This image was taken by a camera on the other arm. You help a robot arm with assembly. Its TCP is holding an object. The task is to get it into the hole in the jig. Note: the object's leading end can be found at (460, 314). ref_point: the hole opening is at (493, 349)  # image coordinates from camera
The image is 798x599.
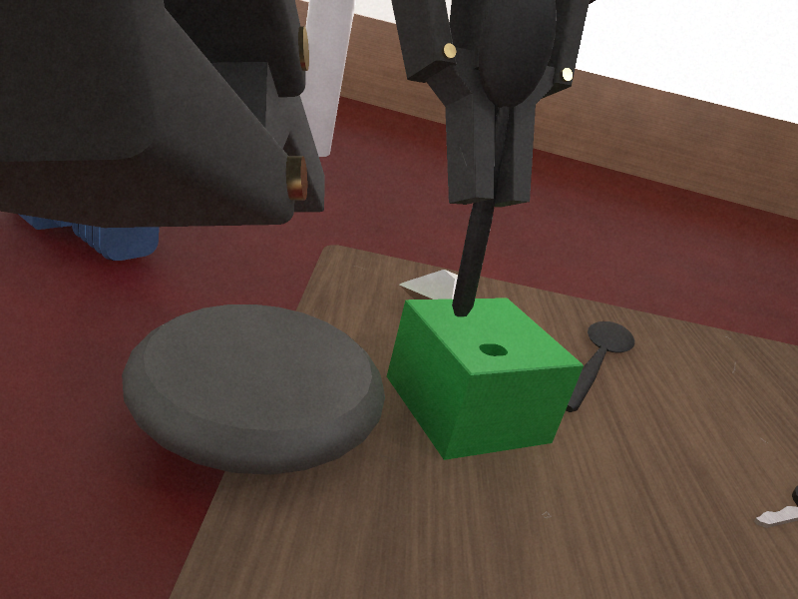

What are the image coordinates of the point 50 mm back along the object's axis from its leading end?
(486, 190)
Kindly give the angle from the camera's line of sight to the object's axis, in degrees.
64°
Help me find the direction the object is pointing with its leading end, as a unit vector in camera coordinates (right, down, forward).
[-0.14, 0.89, 0.43]
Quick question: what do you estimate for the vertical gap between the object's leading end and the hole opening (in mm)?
11.2 mm
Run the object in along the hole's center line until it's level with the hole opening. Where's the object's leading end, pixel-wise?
(453, 339)
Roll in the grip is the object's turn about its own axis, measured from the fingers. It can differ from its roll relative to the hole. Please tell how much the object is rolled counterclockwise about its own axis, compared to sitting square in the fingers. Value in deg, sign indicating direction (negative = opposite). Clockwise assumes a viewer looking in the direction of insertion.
0
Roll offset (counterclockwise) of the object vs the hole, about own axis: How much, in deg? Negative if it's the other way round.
-2
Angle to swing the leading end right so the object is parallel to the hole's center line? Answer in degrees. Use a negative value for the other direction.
-4
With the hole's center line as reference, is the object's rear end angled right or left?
left
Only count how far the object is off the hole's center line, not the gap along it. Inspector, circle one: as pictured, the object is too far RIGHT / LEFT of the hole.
Left
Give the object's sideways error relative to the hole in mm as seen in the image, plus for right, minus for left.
-16.1 mm
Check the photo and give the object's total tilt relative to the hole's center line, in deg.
4°
